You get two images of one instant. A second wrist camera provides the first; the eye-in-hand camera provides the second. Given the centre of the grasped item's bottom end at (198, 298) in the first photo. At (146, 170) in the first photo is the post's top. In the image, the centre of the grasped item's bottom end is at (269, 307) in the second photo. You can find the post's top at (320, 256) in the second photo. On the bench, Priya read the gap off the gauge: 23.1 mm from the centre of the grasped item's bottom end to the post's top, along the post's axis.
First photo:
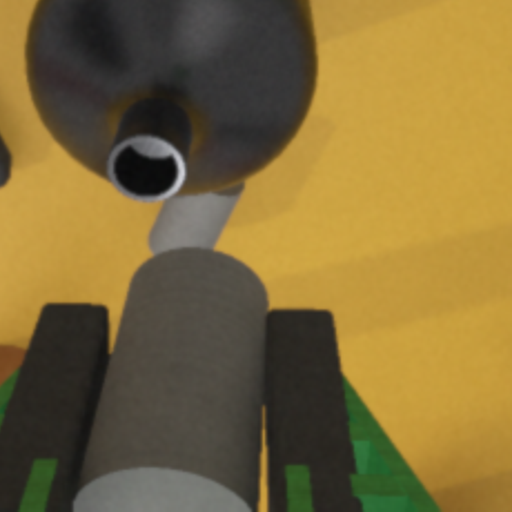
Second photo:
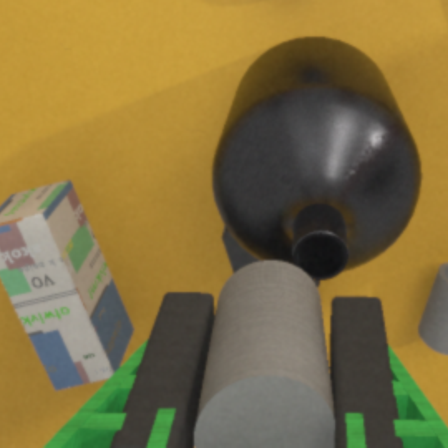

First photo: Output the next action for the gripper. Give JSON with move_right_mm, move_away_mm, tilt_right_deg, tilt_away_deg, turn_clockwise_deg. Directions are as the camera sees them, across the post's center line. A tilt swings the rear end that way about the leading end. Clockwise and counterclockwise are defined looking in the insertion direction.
{"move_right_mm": -11.2, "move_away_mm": -3.3, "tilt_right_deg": 1, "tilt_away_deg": -6, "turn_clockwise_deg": 0}

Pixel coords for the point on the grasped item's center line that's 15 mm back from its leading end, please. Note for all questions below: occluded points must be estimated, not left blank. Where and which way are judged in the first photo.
(183, 397)

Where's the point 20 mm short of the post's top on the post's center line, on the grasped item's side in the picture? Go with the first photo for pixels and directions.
(125, 252)

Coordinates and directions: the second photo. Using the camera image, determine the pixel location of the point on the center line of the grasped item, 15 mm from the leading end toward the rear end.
(267, 363)

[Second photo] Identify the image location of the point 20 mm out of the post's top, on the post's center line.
(323, 318)

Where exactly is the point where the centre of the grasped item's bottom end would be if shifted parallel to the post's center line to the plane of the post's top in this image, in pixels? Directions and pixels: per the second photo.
(275, 237)

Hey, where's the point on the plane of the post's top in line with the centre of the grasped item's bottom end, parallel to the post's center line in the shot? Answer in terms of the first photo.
(209, 197)

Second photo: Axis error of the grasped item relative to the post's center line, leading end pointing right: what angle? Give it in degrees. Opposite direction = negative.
-2
